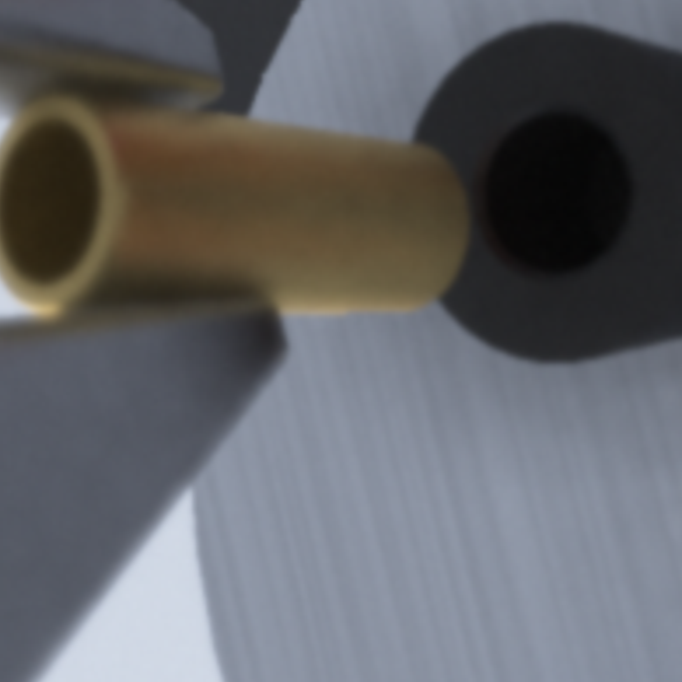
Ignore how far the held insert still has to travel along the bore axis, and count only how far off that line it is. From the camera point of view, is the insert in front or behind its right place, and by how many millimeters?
Behind, 4.4 mm
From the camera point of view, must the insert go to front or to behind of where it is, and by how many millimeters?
To front, 4.4 mm
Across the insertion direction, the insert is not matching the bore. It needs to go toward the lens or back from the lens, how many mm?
Toward the lens, 4.4 mm.
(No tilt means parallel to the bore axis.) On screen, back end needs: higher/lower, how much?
Lower, 3°
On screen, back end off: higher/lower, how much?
Higher, 3°
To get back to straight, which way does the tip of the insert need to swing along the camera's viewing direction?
Away from the camera
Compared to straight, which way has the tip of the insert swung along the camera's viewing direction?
Toward the camera
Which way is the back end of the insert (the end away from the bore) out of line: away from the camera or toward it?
Away from the camera
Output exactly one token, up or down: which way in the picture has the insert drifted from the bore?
down
